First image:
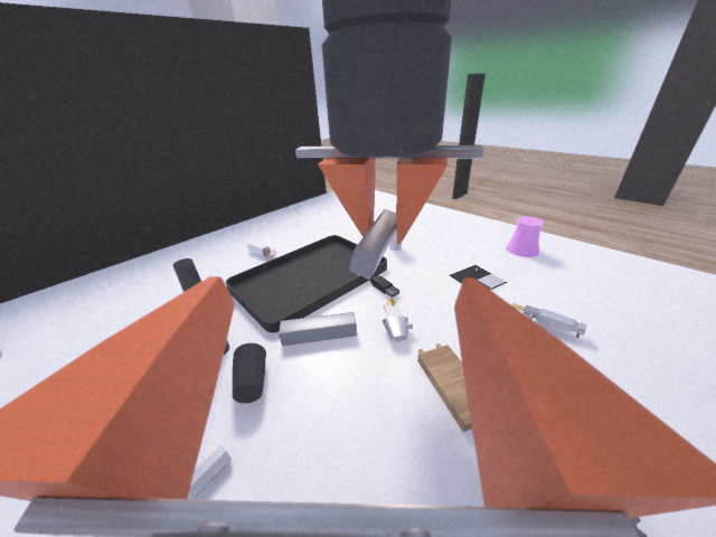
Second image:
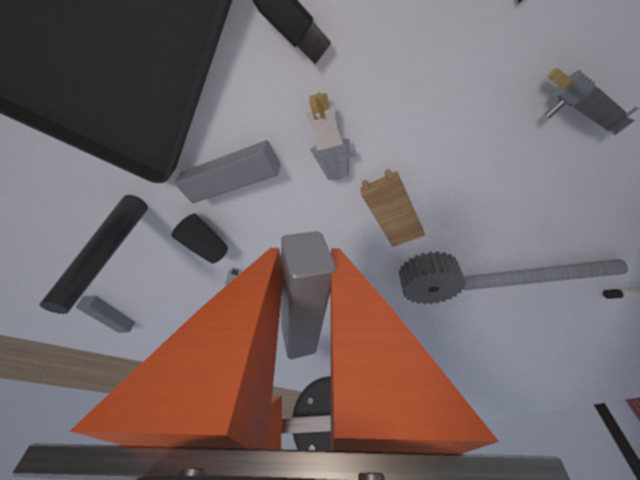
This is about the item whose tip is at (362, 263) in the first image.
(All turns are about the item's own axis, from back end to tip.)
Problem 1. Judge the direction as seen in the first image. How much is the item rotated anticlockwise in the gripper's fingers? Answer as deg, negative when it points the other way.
-18

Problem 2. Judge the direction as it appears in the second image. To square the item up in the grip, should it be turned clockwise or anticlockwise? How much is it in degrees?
Clockwise, 18°
